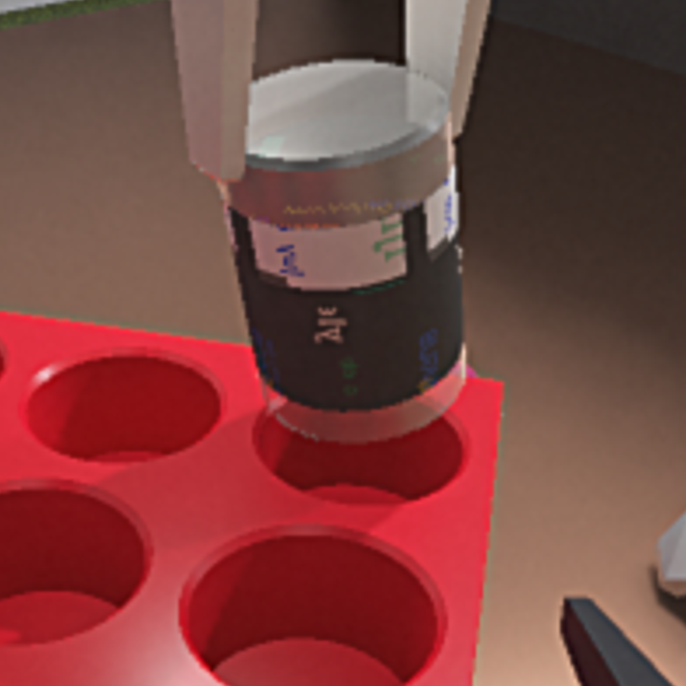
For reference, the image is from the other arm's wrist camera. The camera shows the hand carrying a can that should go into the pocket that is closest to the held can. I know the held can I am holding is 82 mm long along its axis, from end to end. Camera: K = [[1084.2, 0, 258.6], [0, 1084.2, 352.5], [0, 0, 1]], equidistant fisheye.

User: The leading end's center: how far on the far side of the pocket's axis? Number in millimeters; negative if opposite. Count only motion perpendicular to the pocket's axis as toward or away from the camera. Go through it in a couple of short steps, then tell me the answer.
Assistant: Leading end at (363, 377), pocket at (362, 437)
Gap along the axis ≈ 18.8 mm
Pushed straight in, it lands at (358, 433)
Its miss has a component of 3.0 px away from the camera
Scale that way ≈ 2.03 px/mm
Offset = 3.0 / 2.03 = 1.5 mm
So: 1.5
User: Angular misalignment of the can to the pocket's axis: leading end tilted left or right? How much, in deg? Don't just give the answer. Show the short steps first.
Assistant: Leading end at (363, 377)
50 mm back along its center line: (343, 221)
If it were straight, that would be at (376, 208)
The difference has a component of 32.0 px left
At about 4.01 px/mm, that's 32.0 / 4.01 = 8.0 mm
Its rear end leans asin(8.0 / 50) = 9° that way, so its leading end points right
So: right, 9°
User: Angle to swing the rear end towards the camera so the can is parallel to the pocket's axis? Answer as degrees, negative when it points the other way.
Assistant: -8
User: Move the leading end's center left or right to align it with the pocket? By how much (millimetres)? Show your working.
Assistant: Leading end at (363, 377), pocket at (362, 437)
Gap along the axis ≈ 18.8 mm
Pushed straight in, it lands at (358, 433)
Its miss has a component of 3.9 px left
Scale that way ≈ 3.54 px/mm
Offset = 3.9 / 3.54 = 1.1 mm
So: right, 1.1 mm
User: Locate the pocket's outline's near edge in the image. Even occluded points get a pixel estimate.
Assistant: (356, 501)
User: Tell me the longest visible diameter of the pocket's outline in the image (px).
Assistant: 205 px
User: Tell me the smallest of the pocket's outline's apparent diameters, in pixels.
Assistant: 119 px
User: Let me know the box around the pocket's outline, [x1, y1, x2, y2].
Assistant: [259, 382, 464, 501]
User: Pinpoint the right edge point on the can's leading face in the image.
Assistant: (458, 373)
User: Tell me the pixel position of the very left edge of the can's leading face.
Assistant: (269, 381)
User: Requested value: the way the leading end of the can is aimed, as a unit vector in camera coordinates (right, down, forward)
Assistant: [0.16, 0.78, 0.60]
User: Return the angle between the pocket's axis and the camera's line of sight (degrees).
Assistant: 55°
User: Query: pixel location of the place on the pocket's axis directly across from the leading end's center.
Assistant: (367, 380)
